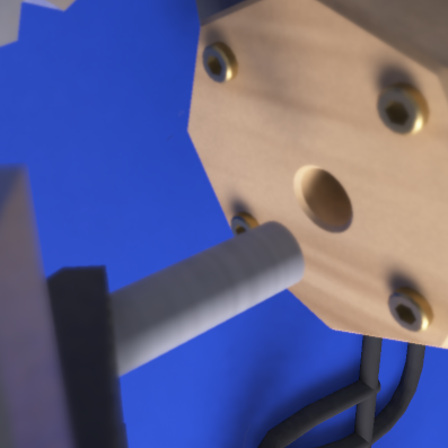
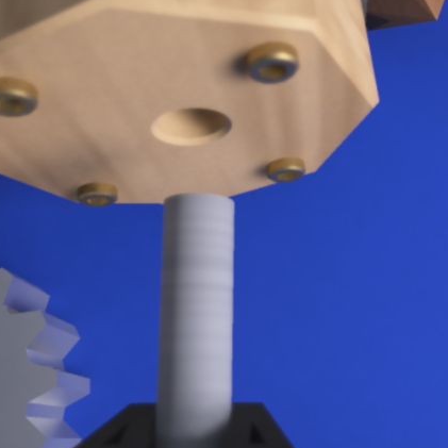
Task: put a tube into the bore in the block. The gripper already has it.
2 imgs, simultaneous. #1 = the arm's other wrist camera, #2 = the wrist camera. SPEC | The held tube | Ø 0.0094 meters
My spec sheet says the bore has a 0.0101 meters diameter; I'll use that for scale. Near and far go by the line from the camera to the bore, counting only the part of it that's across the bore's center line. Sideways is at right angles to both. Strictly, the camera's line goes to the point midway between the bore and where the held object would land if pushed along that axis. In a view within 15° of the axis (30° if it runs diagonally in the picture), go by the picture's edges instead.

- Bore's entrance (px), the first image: [322, 199]
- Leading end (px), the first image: [281, 252]
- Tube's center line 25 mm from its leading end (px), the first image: [129, 326]
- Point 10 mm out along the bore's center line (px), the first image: [278, 230]
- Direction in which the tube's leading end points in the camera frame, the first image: [0.80, -0.27, 0.53]
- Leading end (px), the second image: [199, 202]
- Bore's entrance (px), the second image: [191, 127]
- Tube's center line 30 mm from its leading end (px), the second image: [193, 433]
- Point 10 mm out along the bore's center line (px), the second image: [197, 191]
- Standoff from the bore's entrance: 1.3 cm
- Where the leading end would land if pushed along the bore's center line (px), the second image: [191, 116]
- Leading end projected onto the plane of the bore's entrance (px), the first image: [339, 209]
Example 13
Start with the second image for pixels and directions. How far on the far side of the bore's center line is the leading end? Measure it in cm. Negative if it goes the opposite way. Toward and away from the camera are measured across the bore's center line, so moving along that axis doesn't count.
-0.3
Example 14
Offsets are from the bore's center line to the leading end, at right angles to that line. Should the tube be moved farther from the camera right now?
Yes
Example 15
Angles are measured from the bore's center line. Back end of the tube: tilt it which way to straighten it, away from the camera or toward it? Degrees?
Toward the camera, 6°
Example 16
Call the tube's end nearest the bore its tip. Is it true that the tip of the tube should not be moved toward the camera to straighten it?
Yes
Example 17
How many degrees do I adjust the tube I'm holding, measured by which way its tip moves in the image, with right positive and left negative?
-6°
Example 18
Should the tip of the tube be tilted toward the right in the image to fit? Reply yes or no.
no
